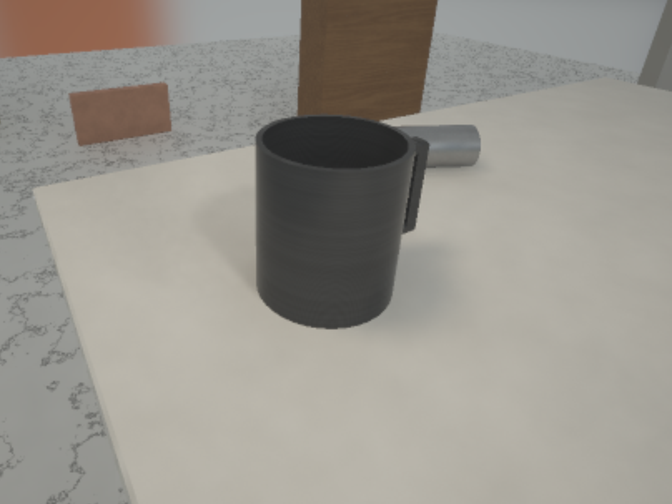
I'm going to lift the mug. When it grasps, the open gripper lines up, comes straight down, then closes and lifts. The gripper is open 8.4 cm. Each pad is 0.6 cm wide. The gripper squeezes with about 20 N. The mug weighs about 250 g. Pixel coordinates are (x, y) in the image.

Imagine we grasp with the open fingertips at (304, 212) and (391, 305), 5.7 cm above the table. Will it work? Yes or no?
Yes
